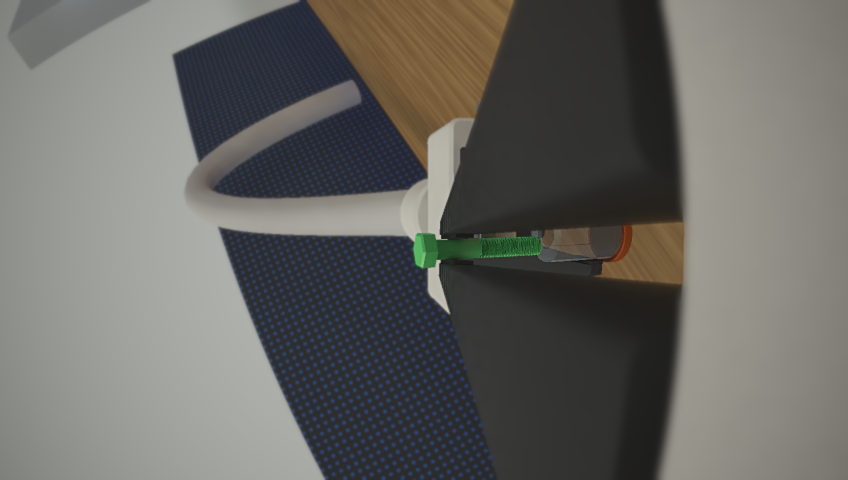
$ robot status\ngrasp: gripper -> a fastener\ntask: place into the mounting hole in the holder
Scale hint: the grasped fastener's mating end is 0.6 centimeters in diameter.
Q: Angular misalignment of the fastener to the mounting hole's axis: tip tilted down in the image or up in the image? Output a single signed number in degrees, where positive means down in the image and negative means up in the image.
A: 0.0
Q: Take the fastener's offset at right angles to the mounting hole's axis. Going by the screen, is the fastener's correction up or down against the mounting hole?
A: The correction is up on the screen.
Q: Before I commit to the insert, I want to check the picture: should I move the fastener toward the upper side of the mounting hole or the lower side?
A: Move it toward the upper side in the picture.
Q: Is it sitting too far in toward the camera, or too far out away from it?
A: Too far in toward the camera
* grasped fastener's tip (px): [537, 245]
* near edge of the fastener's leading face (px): [542, 245]
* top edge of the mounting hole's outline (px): [545, 222]
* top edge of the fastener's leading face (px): [536, 236]
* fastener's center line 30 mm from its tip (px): [448, 249]
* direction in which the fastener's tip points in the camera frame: [0.95, -0.03, 0.30]
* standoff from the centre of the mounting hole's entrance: 4 mm
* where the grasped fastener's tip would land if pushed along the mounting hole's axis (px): [547, 245]
